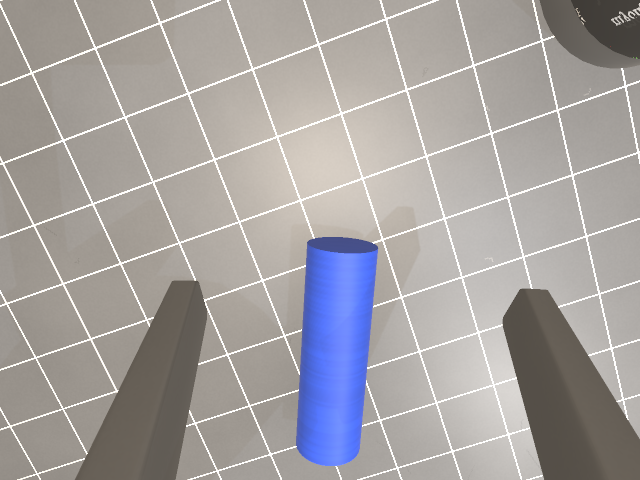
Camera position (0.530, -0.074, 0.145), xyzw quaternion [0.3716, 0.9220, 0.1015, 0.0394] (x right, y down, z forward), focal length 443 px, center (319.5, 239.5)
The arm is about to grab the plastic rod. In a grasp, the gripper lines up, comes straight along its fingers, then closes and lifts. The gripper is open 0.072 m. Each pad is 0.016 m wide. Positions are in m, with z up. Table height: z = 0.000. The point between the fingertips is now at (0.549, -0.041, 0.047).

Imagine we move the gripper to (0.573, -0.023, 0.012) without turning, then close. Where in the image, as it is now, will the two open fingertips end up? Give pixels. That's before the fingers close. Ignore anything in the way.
(221, 348) and (442, 354)

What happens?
It's held firmly, and lifts cleanly.
